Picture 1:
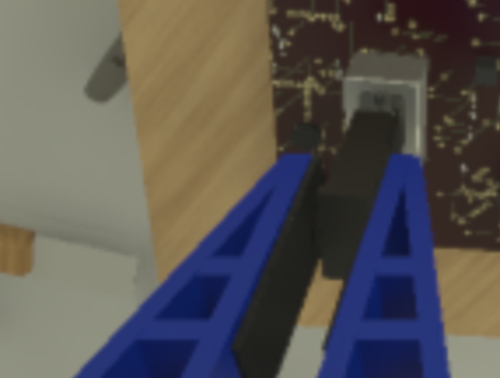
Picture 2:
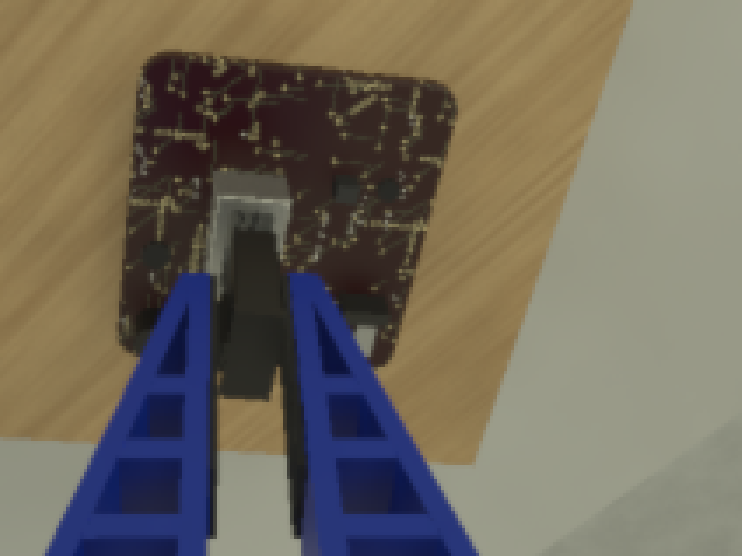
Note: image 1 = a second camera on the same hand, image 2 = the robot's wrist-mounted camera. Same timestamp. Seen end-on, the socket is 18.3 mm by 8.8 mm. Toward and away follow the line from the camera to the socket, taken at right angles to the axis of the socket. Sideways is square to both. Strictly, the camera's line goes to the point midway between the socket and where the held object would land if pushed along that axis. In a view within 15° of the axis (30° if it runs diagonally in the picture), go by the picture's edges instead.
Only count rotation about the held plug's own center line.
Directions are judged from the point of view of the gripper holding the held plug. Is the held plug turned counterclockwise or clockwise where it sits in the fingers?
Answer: Clockwise
